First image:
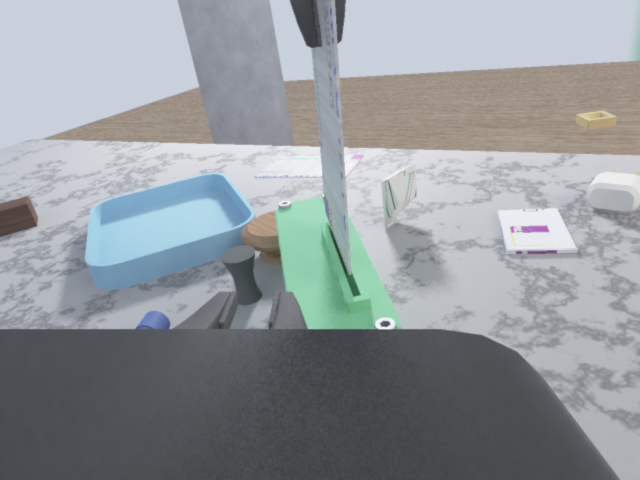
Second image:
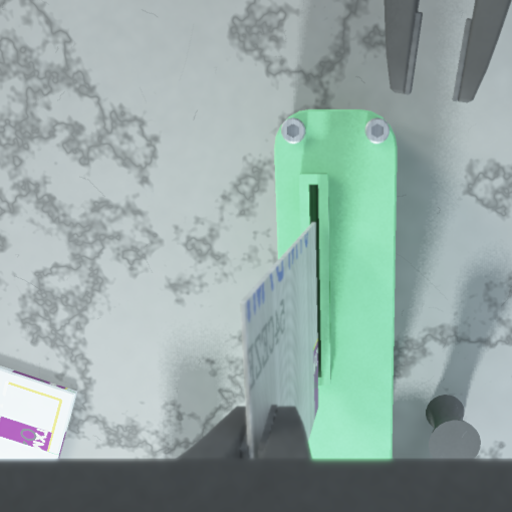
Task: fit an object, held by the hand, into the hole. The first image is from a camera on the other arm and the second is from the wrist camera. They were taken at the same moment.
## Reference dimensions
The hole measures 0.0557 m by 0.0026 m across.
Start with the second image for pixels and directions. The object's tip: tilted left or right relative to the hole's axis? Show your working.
Tip at (315, 318)
50 mm back along its center line: (287, 382)
If it were straight, that would be at (301, 382)
The difference has a component of 14.7 px left
At about 4.73 px/mm, that's 14.7 / 4.73 = 3.1 mm
Its tail end leans asin(3.1 / 50) = 4° that way, so its tip points right
Answer: Right
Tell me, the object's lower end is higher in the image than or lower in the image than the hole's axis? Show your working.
Tip at (315, 318), hole at (315, 284)
Gap along the axis ≈ 2.0 mm
Pushed straight in, it lands at (316, 316)
Its miss has a component of 31.2 px down in the image
Scale that way ≈ 3.42 px/mm
Offset = 31.2 / 3.42 = 9.1 mm
Answer: Lower
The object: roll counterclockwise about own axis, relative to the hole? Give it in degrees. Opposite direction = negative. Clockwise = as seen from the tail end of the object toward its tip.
0
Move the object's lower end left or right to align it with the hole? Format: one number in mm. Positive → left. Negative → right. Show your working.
Tip at (315, 318), hole at (315, 284)
Gap along the axis ≈ 2.0 mm
Pushed straight in, it lands at (316, 316)
Its miss has a component of 0.1 px right
Scale that way ≈ 3.53 px/mm
Offset = 0.1 / 3.53 = 0.0 mm
Answer: 0.0
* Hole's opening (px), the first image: (341, 255)
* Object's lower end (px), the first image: (336, 239)
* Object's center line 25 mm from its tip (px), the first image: (332, 178)
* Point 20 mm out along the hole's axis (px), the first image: (334, 206)
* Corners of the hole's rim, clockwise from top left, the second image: (308, 183), (318, 183), (321, 377), (312, 377)
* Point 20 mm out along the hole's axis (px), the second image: (310, 302)
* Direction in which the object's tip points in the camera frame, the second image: [0.06, -0.30, 0.95]
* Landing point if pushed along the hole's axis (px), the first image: (337, 244)
